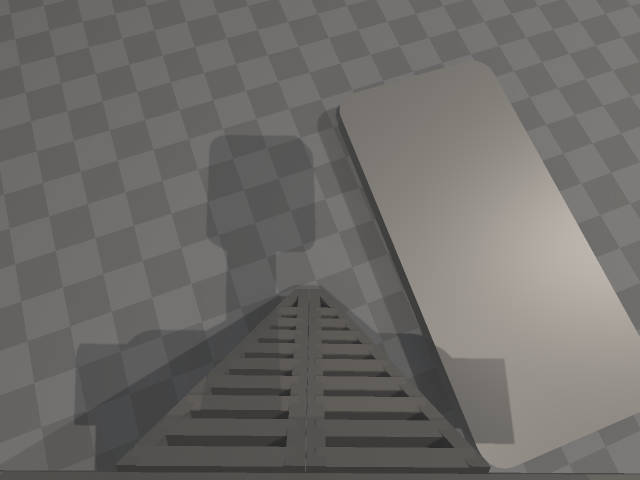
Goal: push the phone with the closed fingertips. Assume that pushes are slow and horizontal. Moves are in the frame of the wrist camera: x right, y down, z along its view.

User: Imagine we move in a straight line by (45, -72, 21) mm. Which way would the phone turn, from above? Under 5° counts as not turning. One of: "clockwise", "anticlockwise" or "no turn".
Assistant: clockwise

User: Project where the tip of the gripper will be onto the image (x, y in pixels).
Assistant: (420, 110)
